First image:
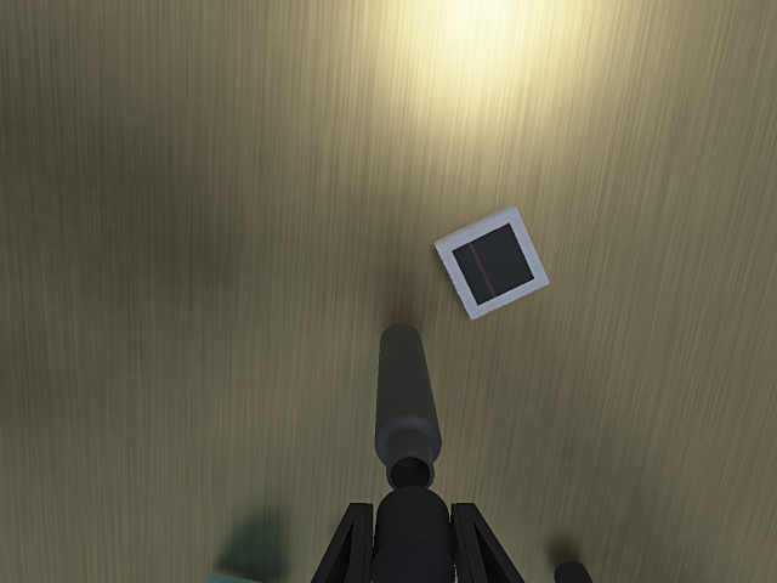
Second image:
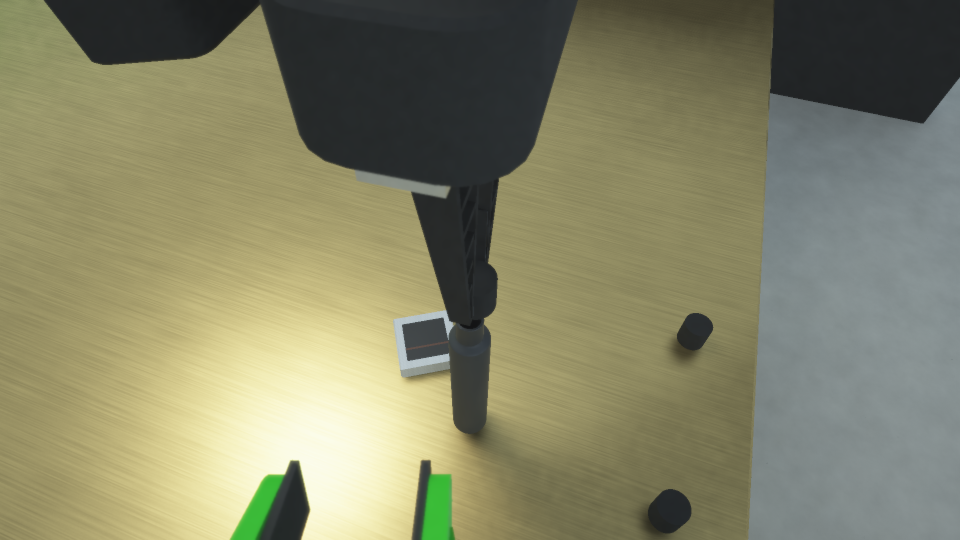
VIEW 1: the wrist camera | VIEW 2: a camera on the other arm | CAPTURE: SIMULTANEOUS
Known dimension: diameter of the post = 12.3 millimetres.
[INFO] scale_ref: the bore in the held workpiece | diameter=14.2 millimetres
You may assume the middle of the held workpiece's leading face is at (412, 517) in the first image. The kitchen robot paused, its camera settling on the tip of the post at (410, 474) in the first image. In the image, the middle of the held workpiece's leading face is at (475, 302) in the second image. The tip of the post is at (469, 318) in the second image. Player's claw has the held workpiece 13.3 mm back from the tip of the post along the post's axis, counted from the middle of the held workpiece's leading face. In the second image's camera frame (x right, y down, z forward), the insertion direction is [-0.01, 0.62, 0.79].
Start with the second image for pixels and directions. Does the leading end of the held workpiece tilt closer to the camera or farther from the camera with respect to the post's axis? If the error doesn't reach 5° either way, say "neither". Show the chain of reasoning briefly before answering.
If it were straight, the held workpiece would be seen about 35° from end-on
It's seen about 32° from end-on
Its back end leans 35 - 32 = 3° closer to the camera, so its leading end points farther from the camera
Answer: neither
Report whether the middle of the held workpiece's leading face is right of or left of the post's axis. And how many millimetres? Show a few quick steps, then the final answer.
Leading end at (475, 302), post at (469, 318)
Gap along the axis ≈ 13.3 mm
Pushed straight on, it lands at (475, 320)
Its miss has a component of 5.7 px right
Scale that way ≈ 2.38 px/mm
Offset = 5.7 / 2.38 = 2.4 mm
Answer: right, 2.4 mm
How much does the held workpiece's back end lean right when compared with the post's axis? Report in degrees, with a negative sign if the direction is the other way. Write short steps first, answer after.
Leading end at (475, 302)
10 mm back along its center line: (475, 288)
If it were straight, that would be at (475, 287)
The difference has a component of 0.3 px left
At about 2.58 px/mm, that's 0.3 / 2.58 = 0.1 mm
Its back end leans asin(0.1 / 10) = 1° that way, so its leading end points right
Answer: -1
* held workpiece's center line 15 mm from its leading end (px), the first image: (412, 566)
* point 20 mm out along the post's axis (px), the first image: (414, 527)
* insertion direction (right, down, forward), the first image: [0.00, -0.22, 0.97]
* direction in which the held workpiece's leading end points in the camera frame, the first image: [0.04, -0.22, 0.97]
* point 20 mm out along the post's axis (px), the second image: (469, 291)
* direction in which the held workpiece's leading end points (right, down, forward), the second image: [0.00, 0.58, 0.81]
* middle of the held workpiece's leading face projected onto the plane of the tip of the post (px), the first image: (410, 483)
